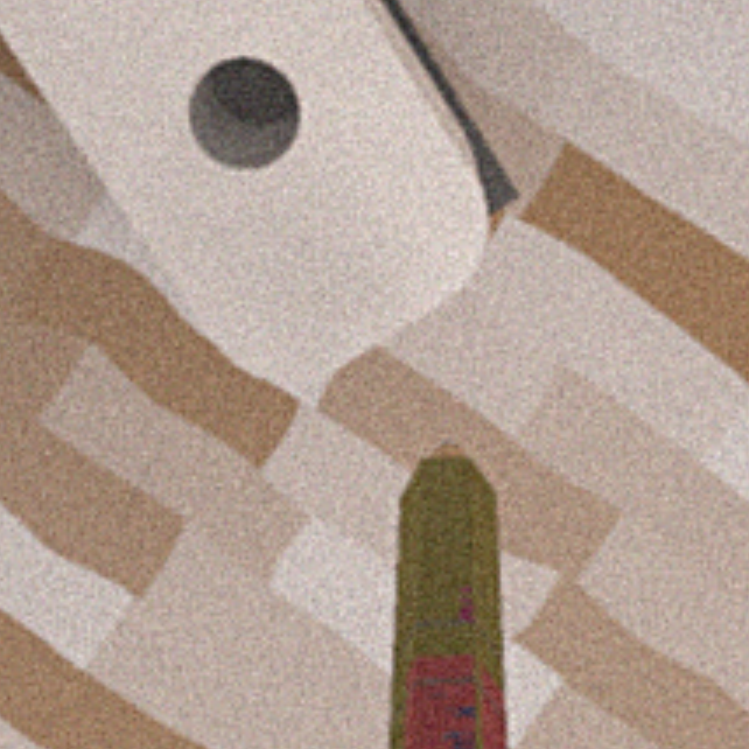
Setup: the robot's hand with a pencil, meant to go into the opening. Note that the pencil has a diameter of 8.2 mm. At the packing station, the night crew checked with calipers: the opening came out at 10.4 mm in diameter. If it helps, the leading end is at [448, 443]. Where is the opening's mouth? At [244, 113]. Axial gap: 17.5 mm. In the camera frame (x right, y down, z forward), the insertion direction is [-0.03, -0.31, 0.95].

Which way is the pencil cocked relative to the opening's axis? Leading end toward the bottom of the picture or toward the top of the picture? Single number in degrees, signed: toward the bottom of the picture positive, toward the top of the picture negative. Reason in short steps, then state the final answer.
Leading end at [448, 443]
30 mm back along its center line: [448, 610]
If it were straight, that would be at [460, 553]
The difference has a component of 58.6 px toward the bottom of the picture
At about 12.45 px/mm, that's 58.6 / 12.45 = 4.7 mm
Its tail end leans asin(4.7 / 30) = 9° that way, so its leading end points toward the top of the picture
=> -9

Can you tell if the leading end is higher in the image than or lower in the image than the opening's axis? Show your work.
Leading end at [448, 443], opening at [244, 113]
Gap along the axis ≈ 17.5 mm
Pushed straight in, it lands at [442, 392]
Its miss has a component of 280.1 px toward the bottom of the picture
Scale that way ≈ 10.54 px/mm
Offset = 280.1 / 10.54 = 26.6 mm
=> Lower

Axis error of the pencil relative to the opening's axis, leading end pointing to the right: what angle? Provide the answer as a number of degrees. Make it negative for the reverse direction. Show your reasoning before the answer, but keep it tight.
Leading end at [448, 443]
30 mm back along its center line: [448, 610]
If it were straight, that would be at [460, 553]
The difference has a component of 12.3 px to the left
At about 13.21 px/mm, that's 12.3 / 13.21 = 0.9 mm
Its tail end leans asin(0.9 / 30) = 2° that way, so its leading end points to the right
=> 2

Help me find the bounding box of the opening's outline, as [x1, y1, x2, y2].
[188, 56, 300, 170]

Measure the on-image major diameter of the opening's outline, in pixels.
115 px

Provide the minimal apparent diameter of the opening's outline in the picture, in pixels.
111 px

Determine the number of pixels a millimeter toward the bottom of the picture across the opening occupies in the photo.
11.0

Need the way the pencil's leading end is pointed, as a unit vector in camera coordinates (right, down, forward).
[0.00, -0.46, 0.89]

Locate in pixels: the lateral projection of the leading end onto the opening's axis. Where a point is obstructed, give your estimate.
[232, 141]

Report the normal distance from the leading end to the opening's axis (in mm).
32.2 mm
